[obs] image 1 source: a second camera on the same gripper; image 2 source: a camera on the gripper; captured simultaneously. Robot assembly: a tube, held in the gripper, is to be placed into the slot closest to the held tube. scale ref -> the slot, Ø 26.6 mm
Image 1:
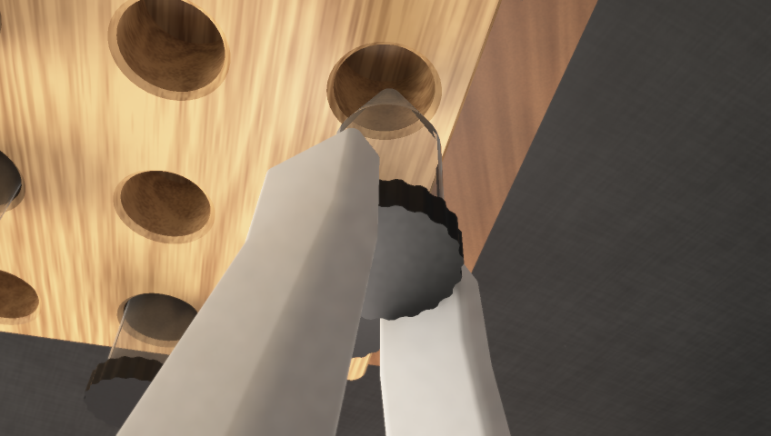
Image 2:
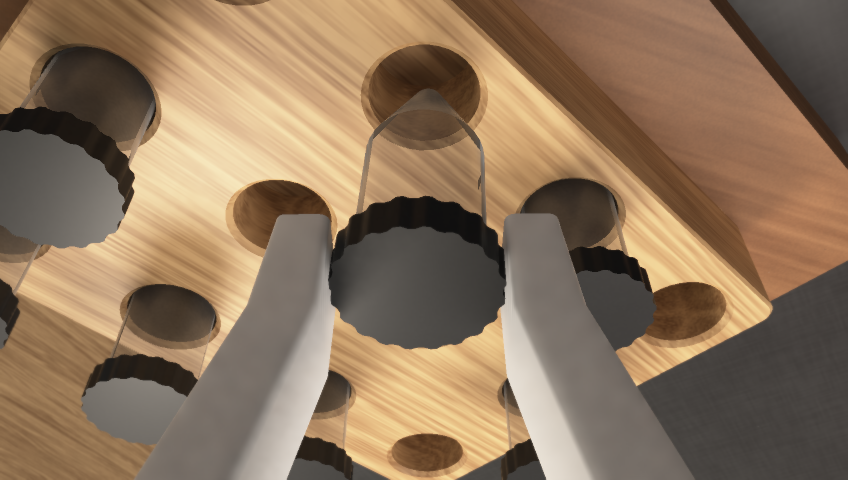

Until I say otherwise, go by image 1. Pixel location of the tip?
(389, 99)
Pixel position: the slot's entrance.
(384, 93)
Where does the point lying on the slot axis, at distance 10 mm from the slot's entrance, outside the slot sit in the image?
(383, 115)
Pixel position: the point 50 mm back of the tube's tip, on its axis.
(383, 228)
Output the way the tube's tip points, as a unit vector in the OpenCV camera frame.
[0.03, -0.66, 0.75]
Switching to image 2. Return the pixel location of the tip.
(428, 100)
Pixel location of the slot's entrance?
(424, 98)
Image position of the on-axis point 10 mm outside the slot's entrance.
(424, 123)
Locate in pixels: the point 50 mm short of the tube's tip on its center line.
(419, 248)
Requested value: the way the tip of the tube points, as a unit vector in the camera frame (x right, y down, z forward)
[0.04, -0.68, 0.73]
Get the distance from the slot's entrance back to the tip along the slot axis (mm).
2.2 mm
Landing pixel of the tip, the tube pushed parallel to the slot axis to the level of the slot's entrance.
(428, 95)
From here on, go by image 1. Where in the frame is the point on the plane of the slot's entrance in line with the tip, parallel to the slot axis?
(389, 94)
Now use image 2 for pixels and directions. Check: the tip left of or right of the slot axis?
right
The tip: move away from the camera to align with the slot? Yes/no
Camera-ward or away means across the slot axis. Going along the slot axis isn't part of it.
yes
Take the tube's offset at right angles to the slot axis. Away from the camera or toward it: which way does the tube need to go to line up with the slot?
away
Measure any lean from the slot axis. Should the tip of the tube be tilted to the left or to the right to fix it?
The tip should be tilted to the left.
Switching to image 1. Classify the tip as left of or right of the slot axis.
right
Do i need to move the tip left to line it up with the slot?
yes
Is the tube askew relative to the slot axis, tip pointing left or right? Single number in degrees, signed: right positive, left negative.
1
